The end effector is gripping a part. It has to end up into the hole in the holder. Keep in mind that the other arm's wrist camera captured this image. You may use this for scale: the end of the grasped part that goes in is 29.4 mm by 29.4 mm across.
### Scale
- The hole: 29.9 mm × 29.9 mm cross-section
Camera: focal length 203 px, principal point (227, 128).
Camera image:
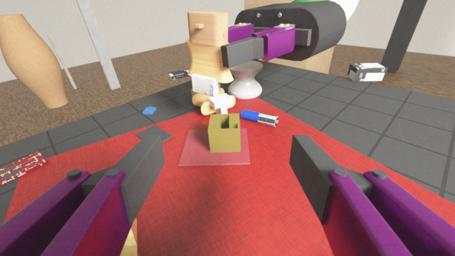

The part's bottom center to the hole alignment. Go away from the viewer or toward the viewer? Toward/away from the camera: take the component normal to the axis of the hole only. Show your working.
Bottom at (210, 90), hole at (224, 121)
Gap along the axis ≈ 25.7 mm
Pushed straight in, it lands at (212, 109)
Its miss has a component of 13.0 px away from the viewer
Scale that way ≈ 0.41 px/mm
Offset = 13.0 / 0.41 = 31.7 mm
Answer: Toward

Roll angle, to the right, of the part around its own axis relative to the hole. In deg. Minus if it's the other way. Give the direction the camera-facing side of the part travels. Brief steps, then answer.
Across its bottom, its midline runs from (200, 87) to (220, 92)
Matched to the hole, that would run from (198, 90) to (222, 90)
So it's rolled about 29° to the left
Answer: -29
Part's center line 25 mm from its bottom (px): (209, 69)
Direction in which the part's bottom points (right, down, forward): [-0.01, 0.84, 0.55]
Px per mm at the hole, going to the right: 0.9
